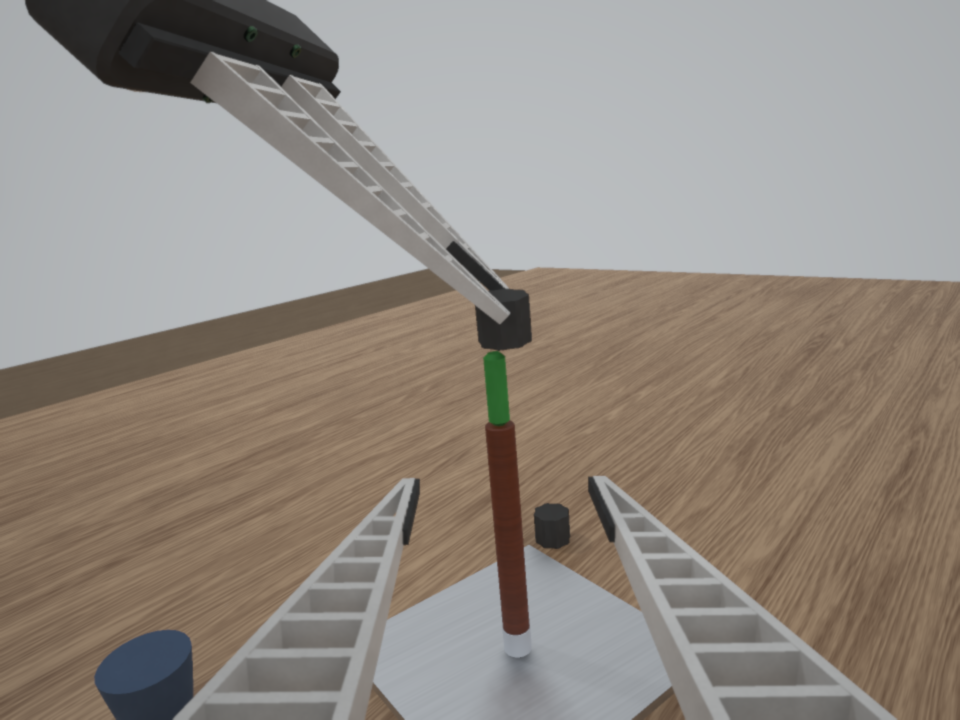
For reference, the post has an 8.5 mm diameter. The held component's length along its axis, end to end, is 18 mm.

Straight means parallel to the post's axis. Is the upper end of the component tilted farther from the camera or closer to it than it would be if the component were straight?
closer

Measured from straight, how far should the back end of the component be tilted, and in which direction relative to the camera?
4°, away from the camera

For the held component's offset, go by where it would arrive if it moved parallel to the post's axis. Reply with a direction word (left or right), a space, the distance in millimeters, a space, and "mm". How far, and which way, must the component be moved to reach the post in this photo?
left 4.6 mm

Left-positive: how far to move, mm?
4.6 mm

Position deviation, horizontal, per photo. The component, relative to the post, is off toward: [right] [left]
Right
